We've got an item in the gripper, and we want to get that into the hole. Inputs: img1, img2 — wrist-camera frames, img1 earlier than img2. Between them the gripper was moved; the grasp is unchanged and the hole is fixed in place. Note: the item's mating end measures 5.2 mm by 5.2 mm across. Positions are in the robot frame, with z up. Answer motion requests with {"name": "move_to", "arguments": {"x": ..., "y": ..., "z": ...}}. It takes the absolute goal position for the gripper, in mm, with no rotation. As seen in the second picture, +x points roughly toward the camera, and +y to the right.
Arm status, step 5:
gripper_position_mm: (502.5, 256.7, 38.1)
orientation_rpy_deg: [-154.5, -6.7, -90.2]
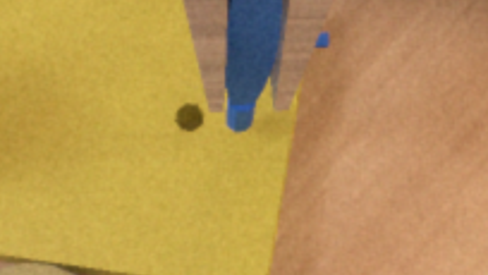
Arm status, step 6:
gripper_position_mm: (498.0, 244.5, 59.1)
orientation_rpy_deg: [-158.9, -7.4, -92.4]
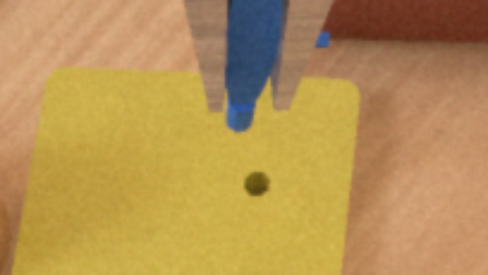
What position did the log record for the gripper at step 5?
(502.5, 256.7, 38.1)

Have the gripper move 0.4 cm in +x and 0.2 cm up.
{"name": "move_to", "arguments": {"x": 502.0, "y": 244.5, "z": 61.1}}

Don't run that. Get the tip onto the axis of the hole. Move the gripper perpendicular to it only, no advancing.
{"name": "move_to", "arguments": {"x": 500.9, "y": 246.2, "z": 59.1}}
